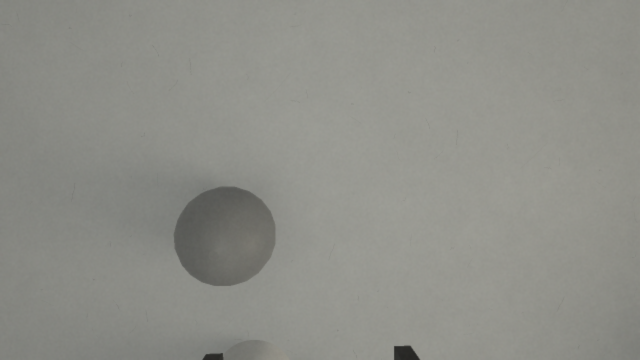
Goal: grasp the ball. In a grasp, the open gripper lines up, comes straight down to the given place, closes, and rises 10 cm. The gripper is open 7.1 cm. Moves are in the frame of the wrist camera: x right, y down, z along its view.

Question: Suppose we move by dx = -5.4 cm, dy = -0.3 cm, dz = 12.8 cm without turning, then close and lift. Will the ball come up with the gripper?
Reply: No

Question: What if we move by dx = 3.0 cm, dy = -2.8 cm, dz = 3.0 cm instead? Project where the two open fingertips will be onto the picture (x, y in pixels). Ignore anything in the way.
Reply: (299, 271) and (439, 266)

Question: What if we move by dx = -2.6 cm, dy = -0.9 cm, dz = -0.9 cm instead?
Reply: (151, 347) and (333, 339)
